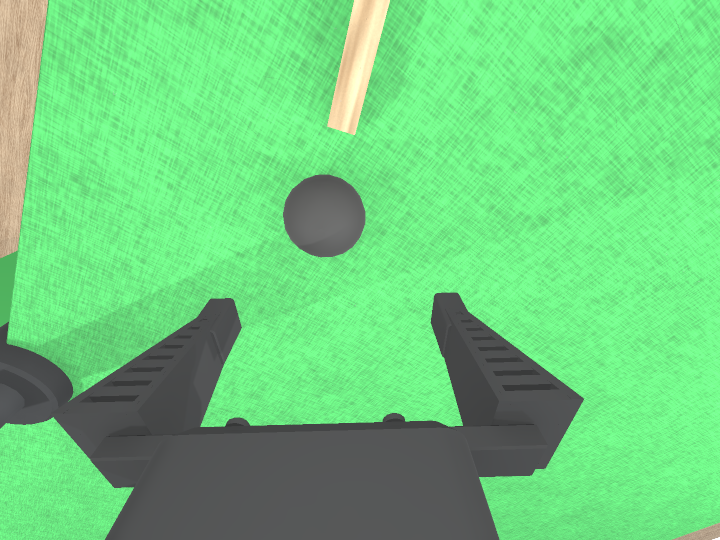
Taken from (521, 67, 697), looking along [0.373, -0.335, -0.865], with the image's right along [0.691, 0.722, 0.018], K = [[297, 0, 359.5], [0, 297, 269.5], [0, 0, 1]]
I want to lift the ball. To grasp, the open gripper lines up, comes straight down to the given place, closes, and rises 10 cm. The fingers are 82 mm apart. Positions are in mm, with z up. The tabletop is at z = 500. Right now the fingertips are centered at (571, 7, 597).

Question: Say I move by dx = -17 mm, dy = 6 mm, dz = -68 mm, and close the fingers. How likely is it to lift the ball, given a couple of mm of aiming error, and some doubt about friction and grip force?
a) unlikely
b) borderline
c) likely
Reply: c

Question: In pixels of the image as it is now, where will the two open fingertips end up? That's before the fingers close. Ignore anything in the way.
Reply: (258, 220) and (396, 217)
